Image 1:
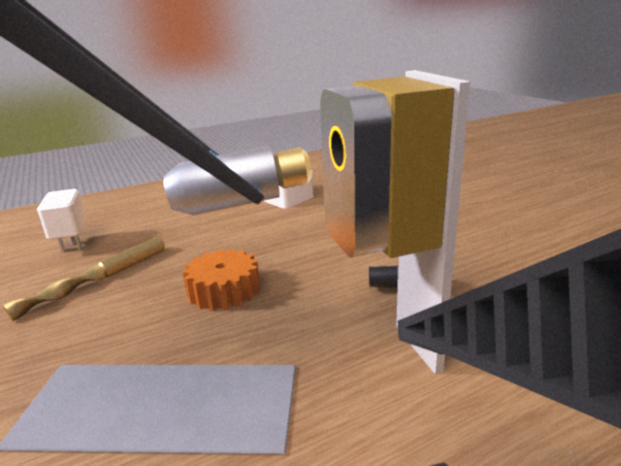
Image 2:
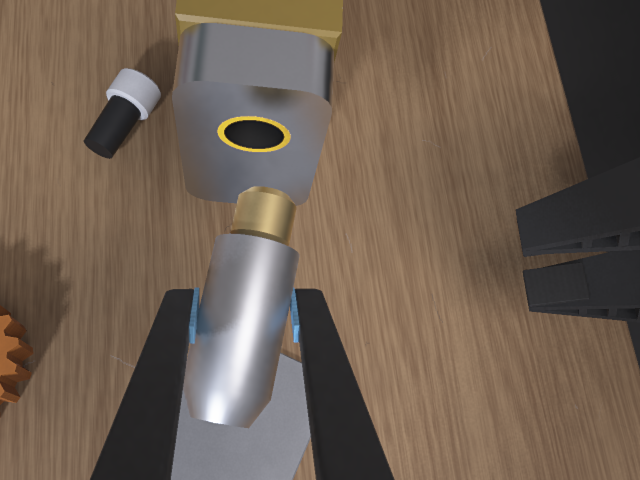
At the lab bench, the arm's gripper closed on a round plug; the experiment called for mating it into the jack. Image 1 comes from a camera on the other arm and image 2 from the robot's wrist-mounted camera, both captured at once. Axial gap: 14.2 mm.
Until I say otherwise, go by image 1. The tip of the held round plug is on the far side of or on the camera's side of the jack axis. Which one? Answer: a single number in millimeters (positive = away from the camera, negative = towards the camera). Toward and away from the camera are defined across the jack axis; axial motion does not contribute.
-3.7
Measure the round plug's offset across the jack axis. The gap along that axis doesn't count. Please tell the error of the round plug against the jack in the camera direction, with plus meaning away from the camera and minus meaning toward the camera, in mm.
-3.7 mm
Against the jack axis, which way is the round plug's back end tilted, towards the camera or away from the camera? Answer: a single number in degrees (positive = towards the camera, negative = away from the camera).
-9
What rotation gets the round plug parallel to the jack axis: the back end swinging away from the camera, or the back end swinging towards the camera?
Towards
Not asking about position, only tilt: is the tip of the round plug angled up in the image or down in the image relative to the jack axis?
Up
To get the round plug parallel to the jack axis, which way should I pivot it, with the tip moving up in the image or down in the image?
Down
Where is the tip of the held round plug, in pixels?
(308, 164)
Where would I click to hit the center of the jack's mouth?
(337, 148)
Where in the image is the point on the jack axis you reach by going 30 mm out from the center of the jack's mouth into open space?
(266, 158)
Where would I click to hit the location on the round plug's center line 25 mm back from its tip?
(247, 177)
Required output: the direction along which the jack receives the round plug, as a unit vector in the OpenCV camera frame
[0.95, -0.18, 0.27]
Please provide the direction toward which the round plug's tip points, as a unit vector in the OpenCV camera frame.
[0.97, -0.21, 0.11]
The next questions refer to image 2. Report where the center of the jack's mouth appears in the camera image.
(254, 135)
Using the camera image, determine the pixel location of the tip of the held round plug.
(269, 194)
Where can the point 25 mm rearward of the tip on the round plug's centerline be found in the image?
(248, 291)
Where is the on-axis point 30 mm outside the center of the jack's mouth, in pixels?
(244, 247)
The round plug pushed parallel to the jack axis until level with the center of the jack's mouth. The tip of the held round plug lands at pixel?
(273, 143)
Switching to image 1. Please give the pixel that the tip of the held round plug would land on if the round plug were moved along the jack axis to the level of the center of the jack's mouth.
(341, 159)
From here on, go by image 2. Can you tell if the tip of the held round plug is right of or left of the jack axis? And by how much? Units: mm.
4.9 mm right
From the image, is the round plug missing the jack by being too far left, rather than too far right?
No
